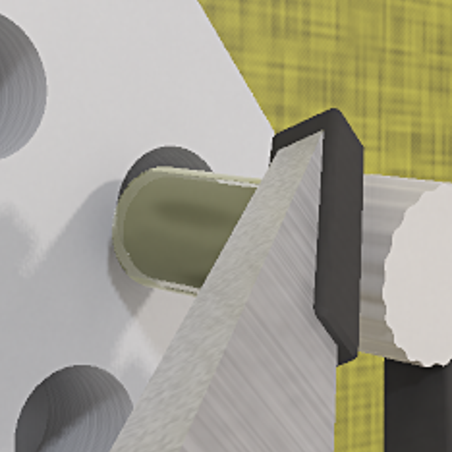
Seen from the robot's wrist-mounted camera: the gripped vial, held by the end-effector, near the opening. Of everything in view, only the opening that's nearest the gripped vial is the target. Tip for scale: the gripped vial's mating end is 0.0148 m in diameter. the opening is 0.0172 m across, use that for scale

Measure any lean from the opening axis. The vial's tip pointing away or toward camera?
toward
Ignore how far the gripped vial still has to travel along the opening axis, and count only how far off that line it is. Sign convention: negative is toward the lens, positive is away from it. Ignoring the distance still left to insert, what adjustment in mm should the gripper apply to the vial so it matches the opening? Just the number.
5.4
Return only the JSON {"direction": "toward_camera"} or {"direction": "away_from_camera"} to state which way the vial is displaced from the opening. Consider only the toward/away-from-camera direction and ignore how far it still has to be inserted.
{"direction": "toward_camera"}
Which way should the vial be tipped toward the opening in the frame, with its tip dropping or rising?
dropping
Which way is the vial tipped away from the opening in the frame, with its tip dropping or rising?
rising
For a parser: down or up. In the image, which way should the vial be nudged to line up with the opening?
up
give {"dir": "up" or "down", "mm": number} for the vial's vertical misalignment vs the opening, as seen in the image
{"dir": "down", "mm": 1.7}
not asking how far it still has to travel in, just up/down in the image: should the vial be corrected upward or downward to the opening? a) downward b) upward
b
